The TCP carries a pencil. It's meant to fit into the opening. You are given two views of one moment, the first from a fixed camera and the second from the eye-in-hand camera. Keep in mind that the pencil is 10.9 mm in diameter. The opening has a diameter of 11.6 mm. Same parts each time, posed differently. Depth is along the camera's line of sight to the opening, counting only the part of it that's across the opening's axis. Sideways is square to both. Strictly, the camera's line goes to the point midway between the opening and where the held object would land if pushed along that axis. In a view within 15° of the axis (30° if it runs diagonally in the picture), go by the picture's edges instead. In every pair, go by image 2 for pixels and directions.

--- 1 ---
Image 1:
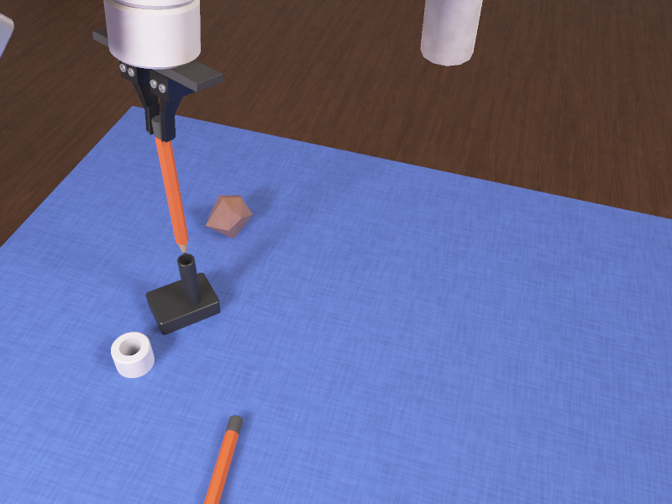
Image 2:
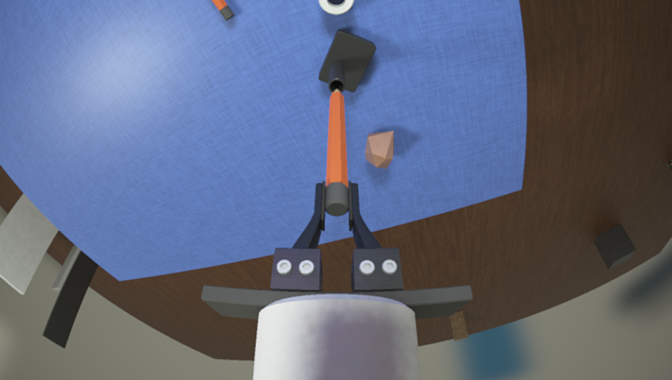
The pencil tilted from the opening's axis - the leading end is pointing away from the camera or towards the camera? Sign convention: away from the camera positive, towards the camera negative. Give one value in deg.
0
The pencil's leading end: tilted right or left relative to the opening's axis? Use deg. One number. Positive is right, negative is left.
0
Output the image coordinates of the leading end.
(336, 89)
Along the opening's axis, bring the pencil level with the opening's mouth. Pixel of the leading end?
(336, 86)
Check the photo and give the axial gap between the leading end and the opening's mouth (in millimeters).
5.8 mm

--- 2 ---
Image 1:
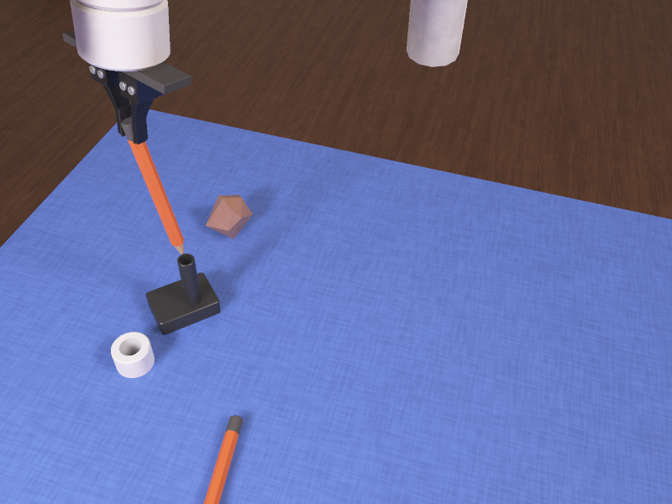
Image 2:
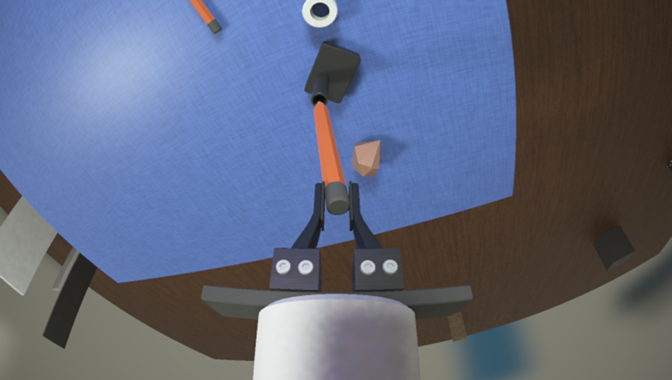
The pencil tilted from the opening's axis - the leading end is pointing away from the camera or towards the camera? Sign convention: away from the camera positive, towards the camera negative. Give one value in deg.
6
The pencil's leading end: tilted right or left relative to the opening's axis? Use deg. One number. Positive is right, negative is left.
-6
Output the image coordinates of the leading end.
(319, 101)
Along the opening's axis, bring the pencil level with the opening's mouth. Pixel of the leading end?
(319, 99)
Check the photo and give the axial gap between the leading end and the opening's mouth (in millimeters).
5.4 mm

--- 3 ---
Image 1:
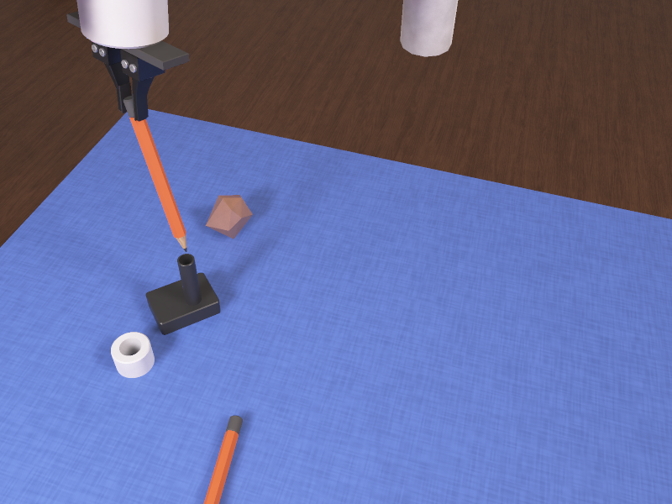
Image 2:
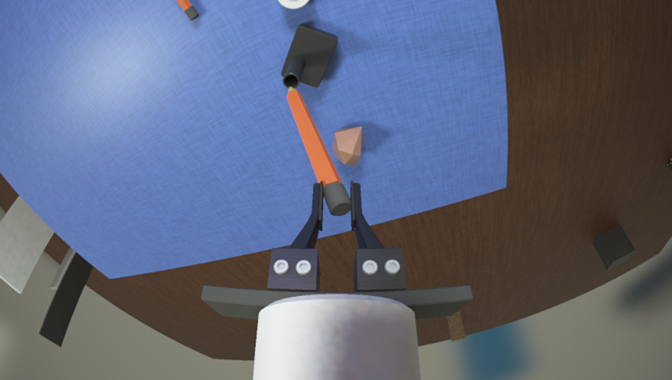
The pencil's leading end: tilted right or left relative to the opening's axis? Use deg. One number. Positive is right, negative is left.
-17
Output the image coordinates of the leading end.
(289, 86)
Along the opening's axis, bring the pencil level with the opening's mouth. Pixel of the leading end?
(291, 83)
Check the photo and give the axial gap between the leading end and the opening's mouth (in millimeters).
8.1 mm

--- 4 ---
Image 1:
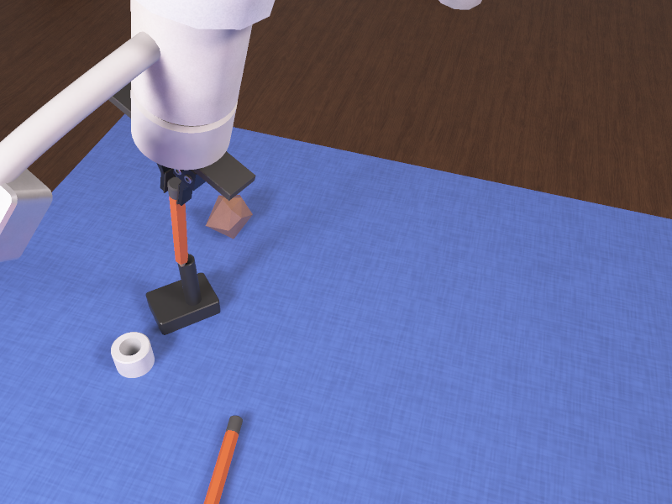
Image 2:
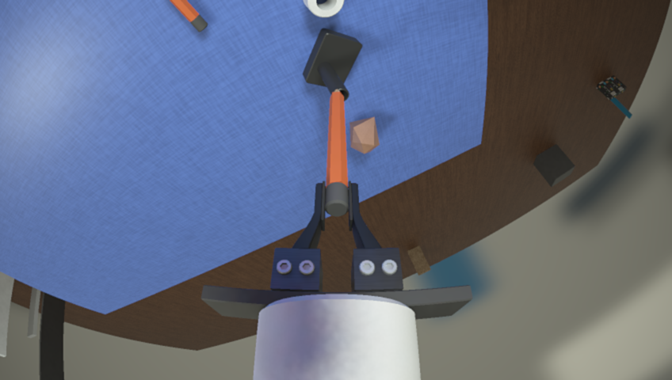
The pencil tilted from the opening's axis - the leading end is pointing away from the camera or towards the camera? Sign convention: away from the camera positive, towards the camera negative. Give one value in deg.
16
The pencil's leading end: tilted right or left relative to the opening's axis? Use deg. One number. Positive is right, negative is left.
11
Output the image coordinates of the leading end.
(336, 89)
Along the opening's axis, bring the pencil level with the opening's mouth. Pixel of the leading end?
(336, 88)
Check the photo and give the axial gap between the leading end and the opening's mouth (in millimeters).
0.3 mm

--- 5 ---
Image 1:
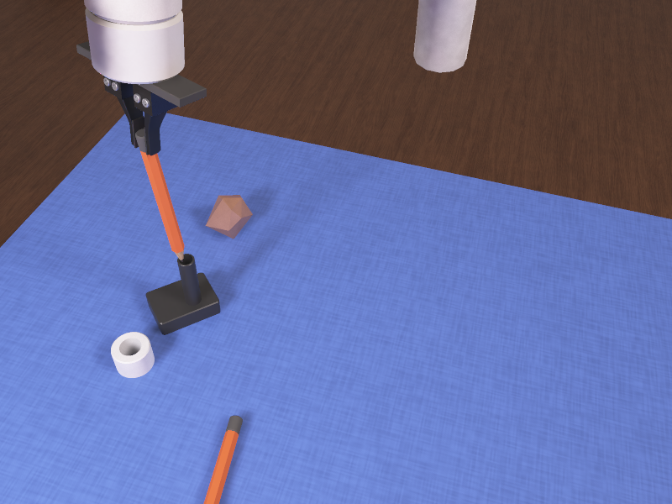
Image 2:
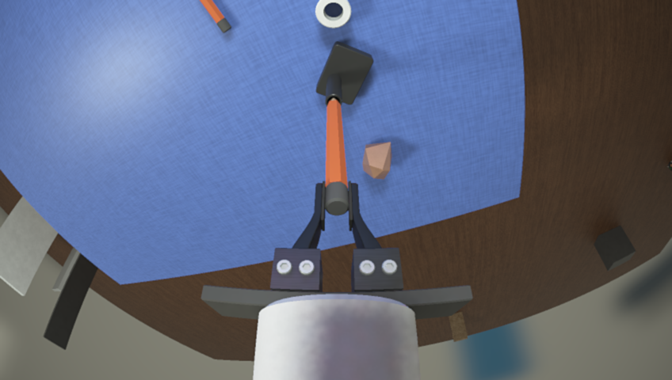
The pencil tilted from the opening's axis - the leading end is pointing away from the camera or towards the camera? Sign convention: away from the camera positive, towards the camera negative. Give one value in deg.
4
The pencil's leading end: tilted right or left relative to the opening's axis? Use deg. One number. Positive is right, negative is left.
-1
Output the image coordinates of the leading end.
(333, 98)
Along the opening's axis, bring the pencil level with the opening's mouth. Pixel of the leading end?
(333, 98)
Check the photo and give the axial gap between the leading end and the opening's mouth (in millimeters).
0.4 mm

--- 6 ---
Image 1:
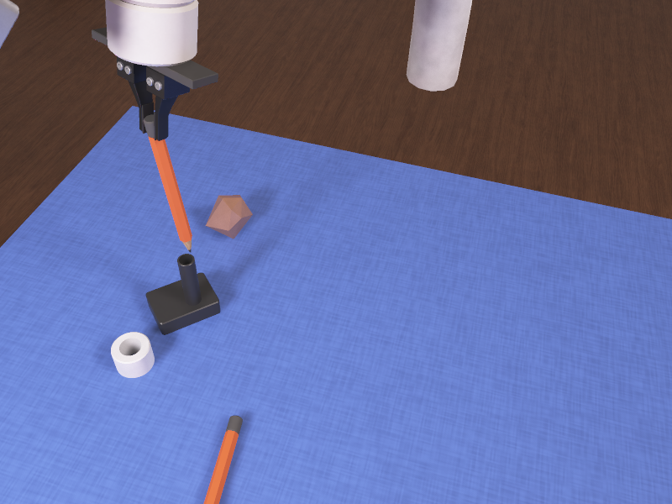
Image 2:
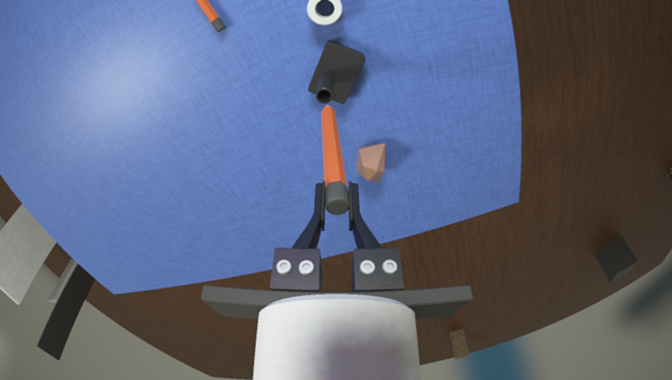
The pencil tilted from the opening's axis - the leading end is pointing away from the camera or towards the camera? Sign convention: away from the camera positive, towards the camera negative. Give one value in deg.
3
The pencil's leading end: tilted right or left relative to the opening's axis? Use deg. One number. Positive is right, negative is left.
-3
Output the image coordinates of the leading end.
(327, 105)
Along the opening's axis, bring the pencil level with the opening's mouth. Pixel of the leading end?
(327, 104)
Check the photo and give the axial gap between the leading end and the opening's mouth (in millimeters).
1.1 mm
